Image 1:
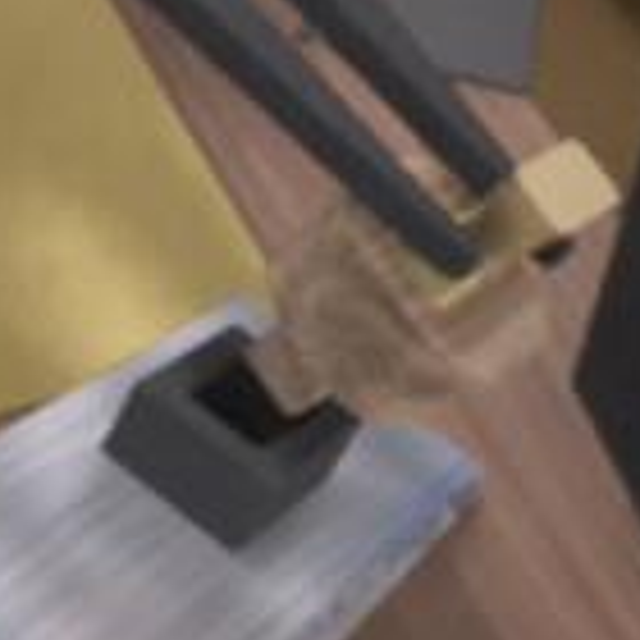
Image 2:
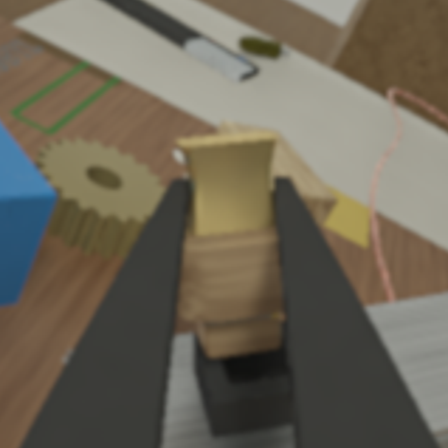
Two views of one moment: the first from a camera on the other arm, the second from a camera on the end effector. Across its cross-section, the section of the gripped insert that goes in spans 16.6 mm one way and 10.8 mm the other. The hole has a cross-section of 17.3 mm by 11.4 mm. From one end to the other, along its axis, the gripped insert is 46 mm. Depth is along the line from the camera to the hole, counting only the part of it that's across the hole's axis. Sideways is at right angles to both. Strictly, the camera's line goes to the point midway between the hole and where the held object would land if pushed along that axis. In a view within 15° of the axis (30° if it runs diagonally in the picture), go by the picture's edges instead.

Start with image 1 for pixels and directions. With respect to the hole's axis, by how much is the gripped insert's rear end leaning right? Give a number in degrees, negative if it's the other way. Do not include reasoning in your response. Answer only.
21

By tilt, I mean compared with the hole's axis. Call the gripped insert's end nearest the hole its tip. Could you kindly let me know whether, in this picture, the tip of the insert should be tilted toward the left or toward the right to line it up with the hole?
The tip should be tilted toward the right.

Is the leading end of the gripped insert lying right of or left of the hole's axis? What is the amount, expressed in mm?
2.2 mm right

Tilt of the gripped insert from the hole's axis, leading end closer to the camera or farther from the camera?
Farther

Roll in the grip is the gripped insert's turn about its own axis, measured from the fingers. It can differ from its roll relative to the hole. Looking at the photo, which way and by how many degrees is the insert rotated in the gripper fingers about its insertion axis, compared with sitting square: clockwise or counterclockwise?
counterclockwise, 13°

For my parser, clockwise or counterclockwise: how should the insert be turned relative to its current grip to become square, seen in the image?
clockwise

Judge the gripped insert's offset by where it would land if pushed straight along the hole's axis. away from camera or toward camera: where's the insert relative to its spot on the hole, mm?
away from camera, 4.8 mm
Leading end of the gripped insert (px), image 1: [292, 367]
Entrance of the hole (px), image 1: [253, 398]
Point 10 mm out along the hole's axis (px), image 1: [287, 341]
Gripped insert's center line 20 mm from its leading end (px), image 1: [406, 292]
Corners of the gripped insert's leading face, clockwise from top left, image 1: [242, 351], [296, 319], [341, 382], [288, 417]
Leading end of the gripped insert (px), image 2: [239, 343]
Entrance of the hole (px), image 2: [262, 357]
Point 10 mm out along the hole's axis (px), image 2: [264, 325]
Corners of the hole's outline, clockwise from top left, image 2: [219, 345], [291, 334], [305, 369], [230, 381]
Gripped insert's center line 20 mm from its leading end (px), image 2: [234, 257]
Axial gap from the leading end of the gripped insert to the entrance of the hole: 4.4 mm
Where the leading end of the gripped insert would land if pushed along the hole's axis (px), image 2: [238, 357]
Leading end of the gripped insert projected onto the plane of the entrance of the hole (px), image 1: [278, 391]
